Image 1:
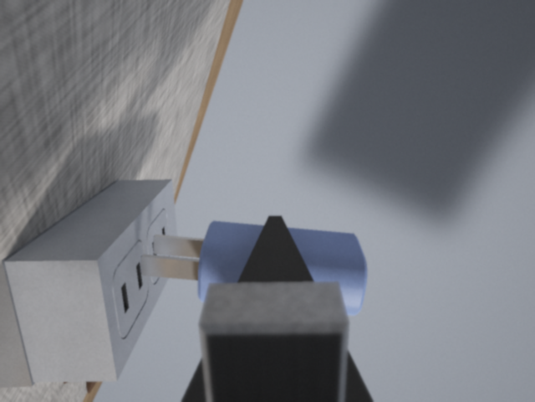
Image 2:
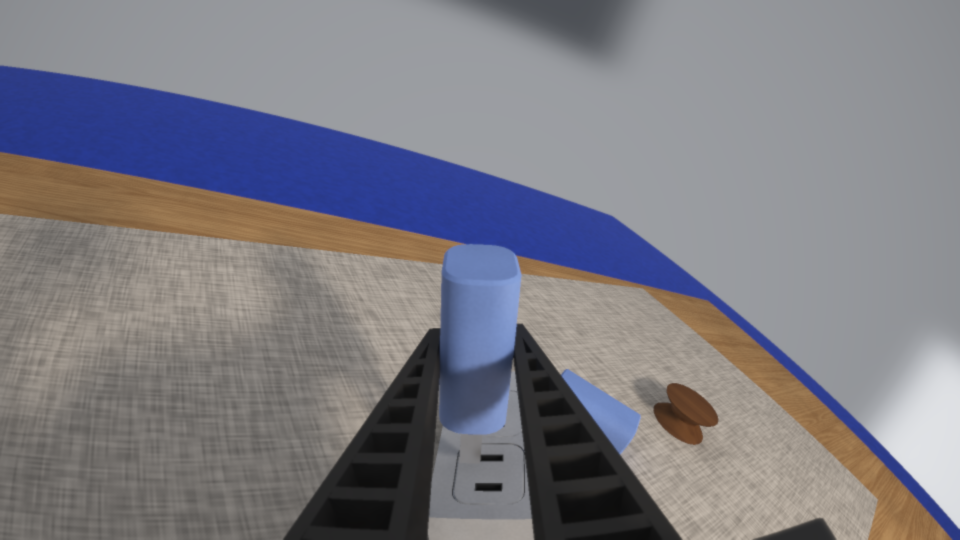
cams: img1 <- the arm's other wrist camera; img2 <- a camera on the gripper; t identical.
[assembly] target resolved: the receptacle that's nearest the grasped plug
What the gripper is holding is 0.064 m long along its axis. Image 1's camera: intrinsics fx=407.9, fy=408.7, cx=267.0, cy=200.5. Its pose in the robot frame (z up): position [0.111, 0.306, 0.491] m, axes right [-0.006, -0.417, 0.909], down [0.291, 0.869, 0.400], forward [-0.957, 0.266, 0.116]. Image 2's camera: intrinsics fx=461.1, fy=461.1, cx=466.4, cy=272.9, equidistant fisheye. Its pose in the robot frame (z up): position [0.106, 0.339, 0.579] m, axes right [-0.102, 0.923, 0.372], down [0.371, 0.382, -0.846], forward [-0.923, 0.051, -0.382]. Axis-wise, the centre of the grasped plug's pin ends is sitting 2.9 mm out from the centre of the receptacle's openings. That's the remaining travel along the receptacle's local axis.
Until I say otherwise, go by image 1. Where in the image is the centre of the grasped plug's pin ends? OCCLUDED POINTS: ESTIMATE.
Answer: [147, 253]

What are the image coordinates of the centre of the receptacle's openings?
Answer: [132, 286]

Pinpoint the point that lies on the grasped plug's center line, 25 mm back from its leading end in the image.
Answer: [229, 261]

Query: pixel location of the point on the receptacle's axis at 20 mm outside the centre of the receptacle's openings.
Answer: [200, 285]

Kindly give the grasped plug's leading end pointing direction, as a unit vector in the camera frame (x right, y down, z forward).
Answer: [-1.00, -0.09, -0.01]

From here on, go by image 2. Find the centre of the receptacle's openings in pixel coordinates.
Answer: [489, 472]

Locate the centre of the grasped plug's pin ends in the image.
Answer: [469, 448]

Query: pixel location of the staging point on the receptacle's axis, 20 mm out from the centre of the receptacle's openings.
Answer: [486, 424]

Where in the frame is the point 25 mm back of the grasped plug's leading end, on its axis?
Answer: [473, 387]

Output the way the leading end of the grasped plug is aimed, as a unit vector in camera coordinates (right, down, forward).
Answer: [-0.04, 0.92, 0.39]

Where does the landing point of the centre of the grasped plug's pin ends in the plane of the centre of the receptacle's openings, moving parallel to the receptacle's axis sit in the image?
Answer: [470, 454]

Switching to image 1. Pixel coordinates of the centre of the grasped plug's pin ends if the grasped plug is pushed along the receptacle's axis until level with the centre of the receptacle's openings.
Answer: [138, 254]

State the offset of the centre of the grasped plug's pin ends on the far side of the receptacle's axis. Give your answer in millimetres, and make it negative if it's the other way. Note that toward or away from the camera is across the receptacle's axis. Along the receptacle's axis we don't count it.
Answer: 4.0

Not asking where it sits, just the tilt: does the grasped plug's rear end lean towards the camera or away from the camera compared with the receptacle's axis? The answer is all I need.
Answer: Away

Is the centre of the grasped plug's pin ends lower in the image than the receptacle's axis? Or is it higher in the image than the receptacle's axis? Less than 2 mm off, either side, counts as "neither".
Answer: Higher

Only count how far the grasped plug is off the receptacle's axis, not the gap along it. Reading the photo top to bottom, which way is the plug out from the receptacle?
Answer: Toward the top

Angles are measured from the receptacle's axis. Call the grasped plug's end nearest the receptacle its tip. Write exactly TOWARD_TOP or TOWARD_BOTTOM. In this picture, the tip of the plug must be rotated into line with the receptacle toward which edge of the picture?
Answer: TOWARD_BOTTOM

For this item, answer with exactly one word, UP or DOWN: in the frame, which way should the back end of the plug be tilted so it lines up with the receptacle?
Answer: UP
